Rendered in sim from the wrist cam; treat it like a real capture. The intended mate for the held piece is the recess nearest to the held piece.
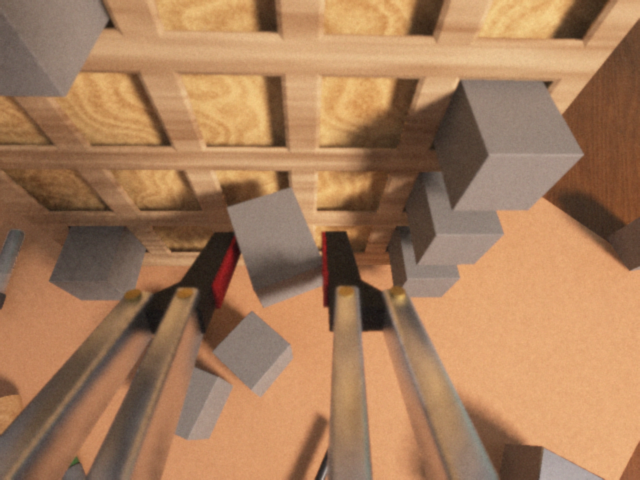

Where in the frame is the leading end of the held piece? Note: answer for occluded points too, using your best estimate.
(264, 213)

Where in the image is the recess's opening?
(256, 194)

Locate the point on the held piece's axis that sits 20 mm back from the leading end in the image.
(278, 253)

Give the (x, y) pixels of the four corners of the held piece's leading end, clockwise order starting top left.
(226, 206), (291, 186), (294, 218), (239, 236)

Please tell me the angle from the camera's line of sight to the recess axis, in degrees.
53 deg

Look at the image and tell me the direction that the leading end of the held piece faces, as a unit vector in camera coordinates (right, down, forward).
[-0.37, -0.85, 0.39]

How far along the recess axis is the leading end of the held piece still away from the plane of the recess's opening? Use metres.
0.0105 m

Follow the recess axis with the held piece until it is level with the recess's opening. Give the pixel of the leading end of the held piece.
(265, 193)

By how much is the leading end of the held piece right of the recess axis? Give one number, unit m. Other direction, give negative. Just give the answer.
0.0041

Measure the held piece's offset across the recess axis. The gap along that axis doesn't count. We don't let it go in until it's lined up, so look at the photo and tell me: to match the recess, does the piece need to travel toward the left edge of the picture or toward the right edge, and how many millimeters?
Toward the left edge, 4.1 mm

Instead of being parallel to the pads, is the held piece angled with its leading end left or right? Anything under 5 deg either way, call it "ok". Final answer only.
Left

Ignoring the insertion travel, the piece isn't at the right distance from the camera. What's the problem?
It's too close to the camera.

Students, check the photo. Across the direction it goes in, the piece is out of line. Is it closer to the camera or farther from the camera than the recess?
Closer

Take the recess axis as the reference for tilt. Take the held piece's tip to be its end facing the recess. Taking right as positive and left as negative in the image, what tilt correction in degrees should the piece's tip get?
21°
